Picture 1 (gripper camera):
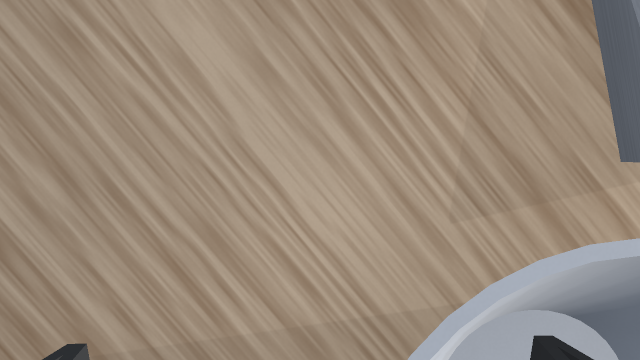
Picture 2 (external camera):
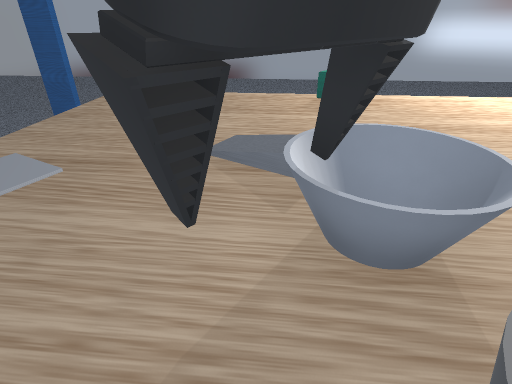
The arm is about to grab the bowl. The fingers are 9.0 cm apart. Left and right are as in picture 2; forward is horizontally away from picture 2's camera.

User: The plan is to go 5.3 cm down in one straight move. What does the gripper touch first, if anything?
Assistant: The bowl
